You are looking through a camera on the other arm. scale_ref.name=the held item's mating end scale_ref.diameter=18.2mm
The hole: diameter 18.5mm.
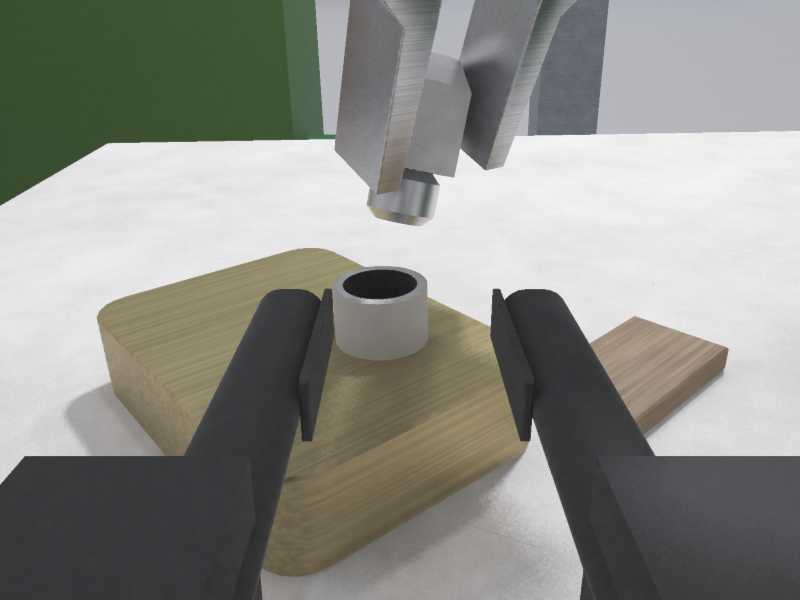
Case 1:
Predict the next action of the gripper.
Tilt the held item's upper end 13° to the left and 15° nearer to the camera, pivoting on its leading end. Move the held item 0.0051 m to the left and 0.0184 m nearer to the camera. Then slide it straight in.
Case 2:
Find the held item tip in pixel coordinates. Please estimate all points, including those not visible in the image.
(398, 221)
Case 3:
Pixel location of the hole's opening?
(379, 283)
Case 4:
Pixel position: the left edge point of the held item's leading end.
(374, 216)
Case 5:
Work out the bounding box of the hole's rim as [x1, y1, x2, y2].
[342, 269, 417, 299]
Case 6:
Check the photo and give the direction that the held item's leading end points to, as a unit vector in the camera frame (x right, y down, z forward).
[-0.19, 0.97, 0.17]
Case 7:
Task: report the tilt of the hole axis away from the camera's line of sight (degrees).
66°
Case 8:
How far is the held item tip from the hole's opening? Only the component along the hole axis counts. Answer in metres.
0.0098 m
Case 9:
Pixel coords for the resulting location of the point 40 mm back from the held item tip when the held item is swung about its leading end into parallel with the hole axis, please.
(394, 63)
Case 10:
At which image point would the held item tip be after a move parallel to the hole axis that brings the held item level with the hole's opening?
(399, 256)
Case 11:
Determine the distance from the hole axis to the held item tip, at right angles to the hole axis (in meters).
0.0191 m
